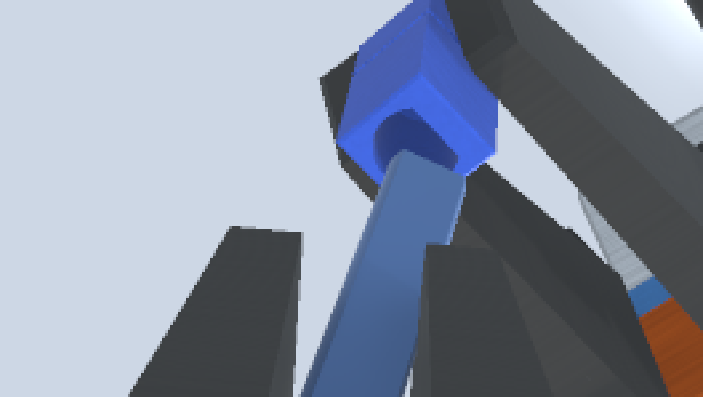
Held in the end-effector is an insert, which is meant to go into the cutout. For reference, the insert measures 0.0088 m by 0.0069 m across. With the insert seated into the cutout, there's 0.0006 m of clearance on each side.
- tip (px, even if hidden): (427, 178)
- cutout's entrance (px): (416, 148)
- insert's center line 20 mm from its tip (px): (389, 287)
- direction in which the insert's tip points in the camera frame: [0.15, -0.61, 0.78]
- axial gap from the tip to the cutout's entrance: 9 mm
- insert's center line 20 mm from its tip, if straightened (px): (416, 268)
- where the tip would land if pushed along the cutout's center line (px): (431, 141)
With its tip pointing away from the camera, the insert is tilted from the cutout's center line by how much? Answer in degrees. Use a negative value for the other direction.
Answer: -8
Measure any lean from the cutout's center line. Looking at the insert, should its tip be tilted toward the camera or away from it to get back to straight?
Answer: away
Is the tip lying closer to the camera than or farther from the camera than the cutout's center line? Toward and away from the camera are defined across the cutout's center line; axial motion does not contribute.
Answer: closer
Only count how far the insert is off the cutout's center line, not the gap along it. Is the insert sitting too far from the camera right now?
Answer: No
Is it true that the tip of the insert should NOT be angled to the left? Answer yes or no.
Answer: no
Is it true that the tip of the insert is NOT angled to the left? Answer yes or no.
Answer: yes
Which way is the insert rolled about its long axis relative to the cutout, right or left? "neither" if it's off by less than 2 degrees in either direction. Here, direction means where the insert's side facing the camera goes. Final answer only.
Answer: left
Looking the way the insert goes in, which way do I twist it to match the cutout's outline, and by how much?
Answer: Clockwise, 24°
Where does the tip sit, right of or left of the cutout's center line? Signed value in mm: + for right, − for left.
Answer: +2
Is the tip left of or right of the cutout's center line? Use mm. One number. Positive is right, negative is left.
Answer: +2
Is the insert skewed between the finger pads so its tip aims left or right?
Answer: right
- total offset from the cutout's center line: 2 mm
